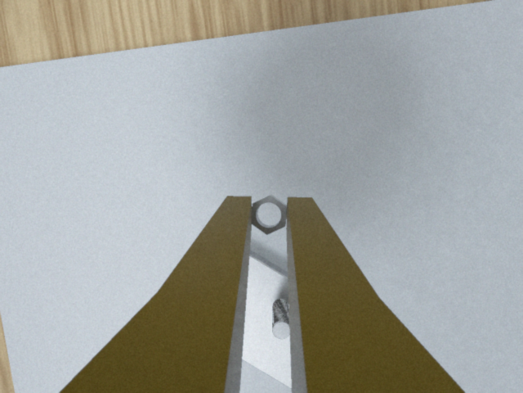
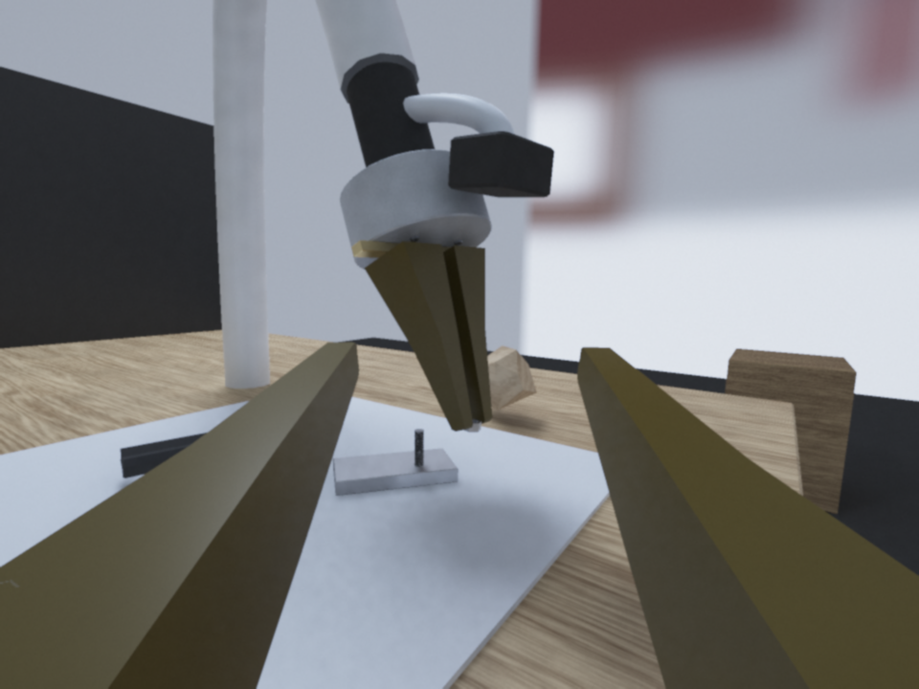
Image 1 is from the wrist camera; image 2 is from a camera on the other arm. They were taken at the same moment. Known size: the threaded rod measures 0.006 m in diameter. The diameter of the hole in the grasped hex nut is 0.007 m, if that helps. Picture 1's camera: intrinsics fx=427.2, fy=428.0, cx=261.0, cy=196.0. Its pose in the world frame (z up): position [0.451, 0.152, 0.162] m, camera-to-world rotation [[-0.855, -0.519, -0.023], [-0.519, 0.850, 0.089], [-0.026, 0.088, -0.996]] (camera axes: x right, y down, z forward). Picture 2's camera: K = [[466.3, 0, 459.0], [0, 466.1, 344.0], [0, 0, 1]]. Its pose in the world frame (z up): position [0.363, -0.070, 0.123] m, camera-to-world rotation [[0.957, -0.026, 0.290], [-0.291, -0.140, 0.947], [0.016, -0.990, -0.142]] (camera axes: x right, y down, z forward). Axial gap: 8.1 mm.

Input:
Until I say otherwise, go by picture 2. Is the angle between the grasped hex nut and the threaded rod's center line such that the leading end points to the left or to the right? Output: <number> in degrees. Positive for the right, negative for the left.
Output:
-4

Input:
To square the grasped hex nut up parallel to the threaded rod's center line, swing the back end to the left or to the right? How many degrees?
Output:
4 degrees left

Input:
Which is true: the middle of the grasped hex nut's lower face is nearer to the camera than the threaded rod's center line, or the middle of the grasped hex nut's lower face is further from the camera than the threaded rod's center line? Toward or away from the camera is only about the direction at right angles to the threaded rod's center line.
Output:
nearer

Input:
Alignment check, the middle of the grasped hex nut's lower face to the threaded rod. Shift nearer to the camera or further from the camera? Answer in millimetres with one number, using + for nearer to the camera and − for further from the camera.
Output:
-23.6
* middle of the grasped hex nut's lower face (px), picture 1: [269, 213]
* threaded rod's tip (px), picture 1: [281, 330]
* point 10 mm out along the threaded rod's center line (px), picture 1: [282, 344]
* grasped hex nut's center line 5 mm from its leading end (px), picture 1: [268, 215]
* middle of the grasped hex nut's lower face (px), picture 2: [471, 429]
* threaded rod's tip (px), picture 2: [419, 429]
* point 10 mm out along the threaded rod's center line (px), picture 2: [419, 413]
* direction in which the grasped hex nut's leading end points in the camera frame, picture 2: [-0.09, 0.99, 0.11]
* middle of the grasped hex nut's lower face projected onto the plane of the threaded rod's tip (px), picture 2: [471, 444]
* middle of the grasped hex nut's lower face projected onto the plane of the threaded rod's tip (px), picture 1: [270, 210]

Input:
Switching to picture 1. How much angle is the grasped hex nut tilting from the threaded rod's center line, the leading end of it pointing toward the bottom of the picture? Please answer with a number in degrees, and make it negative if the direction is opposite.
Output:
2
